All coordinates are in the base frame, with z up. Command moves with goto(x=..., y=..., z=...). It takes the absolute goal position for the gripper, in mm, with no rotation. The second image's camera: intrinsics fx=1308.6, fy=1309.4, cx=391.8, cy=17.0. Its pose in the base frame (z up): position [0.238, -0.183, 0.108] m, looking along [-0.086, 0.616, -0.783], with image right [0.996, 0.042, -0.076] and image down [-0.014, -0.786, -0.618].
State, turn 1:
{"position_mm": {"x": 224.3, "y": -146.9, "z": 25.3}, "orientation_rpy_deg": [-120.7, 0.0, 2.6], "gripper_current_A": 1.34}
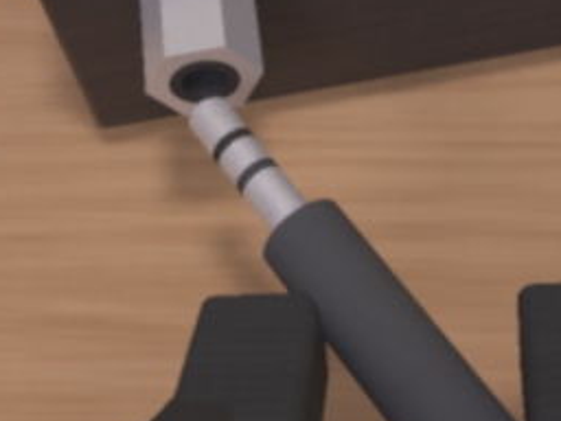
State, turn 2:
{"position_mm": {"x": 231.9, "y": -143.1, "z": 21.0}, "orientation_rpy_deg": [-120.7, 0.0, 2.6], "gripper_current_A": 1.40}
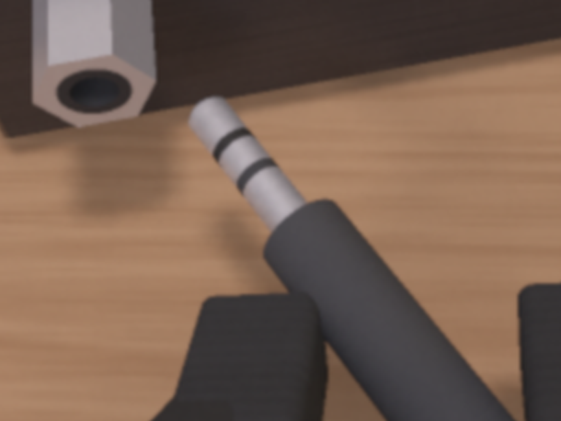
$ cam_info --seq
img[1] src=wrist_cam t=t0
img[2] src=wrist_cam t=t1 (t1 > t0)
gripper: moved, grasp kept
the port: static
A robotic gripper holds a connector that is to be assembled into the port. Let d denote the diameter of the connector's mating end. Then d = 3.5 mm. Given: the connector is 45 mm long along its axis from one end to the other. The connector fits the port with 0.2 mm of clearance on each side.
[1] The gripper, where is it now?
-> {"x": 231.9, "y": -143.1, "z": 21.0}
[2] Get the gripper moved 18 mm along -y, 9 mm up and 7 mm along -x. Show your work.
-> Now at {"x": 231.9, "y": -143.1, "z": 21.0}
Move by {"x": -7.0, "y": -18.0, "z": 9.0}
x: 231.9 - 7.0 = 224.9
y: -143.1 - 18.0 = -161.1
z: 21.0 + 9.0 = 30.0
Final answer: goto(x=224.9, y=-161.1, z=30.0)
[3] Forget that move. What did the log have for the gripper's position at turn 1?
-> {"x": 224.3, "y": -146.9, "z": 25.3}
